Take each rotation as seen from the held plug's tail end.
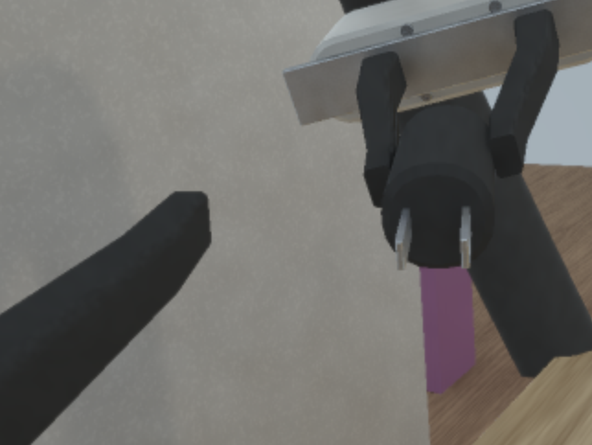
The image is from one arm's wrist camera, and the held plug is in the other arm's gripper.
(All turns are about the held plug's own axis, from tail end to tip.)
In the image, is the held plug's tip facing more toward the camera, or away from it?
toward
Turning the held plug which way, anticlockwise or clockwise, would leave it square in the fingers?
clockwise
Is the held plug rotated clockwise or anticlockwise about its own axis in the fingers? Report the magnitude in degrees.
anticlockwise, 12°
